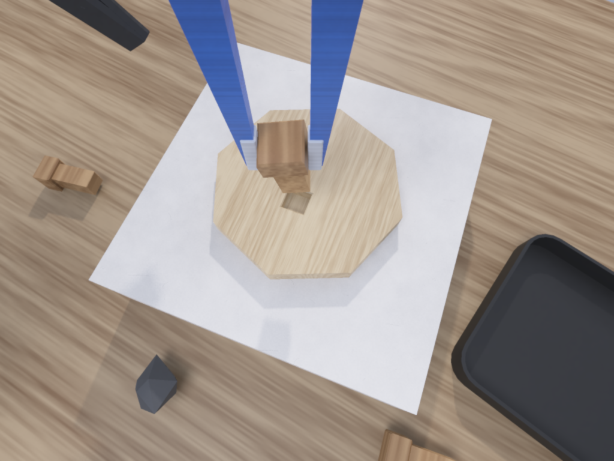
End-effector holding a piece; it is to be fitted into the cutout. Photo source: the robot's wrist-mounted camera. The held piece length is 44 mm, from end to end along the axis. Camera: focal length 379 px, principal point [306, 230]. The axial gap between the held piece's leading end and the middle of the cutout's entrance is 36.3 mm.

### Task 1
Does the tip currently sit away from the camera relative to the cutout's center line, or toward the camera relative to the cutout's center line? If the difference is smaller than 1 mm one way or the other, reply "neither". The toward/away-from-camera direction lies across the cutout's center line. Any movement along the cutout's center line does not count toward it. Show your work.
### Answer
Tip at [296, 179], cutout at [296, 200]
Gap along the axis ≈ 36.3 mm
Pushed straight in, it lands at [298, 208]
Its miss has a component of 8.0 px toward the camera
Scale that way ≈ 1.47 px/mm
Offset = 8.0 / 1.47 = 5.4 mm
Final answer: toward
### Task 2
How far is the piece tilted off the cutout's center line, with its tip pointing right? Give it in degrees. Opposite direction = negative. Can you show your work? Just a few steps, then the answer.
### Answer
Tip at [296, 179]
30 mm back along its center line: [286, 156]
If it were straight, that would be at [295, 147]
The difference has a component of 9.3 px left
At about 2.21 px/mm, that's 9.3 / 2.21 = 4.2 mm
Its tail end leans asin(4.2 / 30) = 8° that way, so its tip points right
Final answer: +8
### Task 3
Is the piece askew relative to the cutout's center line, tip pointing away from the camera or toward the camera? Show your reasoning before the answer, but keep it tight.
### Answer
Tip at [296, 179]
30 mm back along its center line: [286, 156]
If it were straight, that would be at [295, 147]
The difference has a component of 7.1 px toward the camera
At about 1.9 px/mm, that's 7.1 / 1.9 = 3.7 mm
Its tail end leans asin(3.7 / 30) = 7° that way, so its tip points away from the camera
Final answer: away
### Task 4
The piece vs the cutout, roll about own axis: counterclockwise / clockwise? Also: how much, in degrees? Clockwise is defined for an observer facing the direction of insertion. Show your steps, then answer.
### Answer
Across its tip, its midline runs from [284, 180] to [309, 179]
Matched to the cutout, that would run from [284, 176] to [308, 183]
So it's rolled about 21° counterclockwise
Final answer: counterclockwise, 21 degrees
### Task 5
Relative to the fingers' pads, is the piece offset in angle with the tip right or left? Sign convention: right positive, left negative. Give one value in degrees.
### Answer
+8
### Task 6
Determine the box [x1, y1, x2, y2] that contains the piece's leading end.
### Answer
[283, 166, 309, 192]
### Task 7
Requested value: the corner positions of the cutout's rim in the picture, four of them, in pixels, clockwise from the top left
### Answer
[290, 186], [312, 193], [303, 214], [281, 206]
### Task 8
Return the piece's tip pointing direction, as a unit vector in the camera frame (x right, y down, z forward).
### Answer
[0.13, 0.23, 0.97]
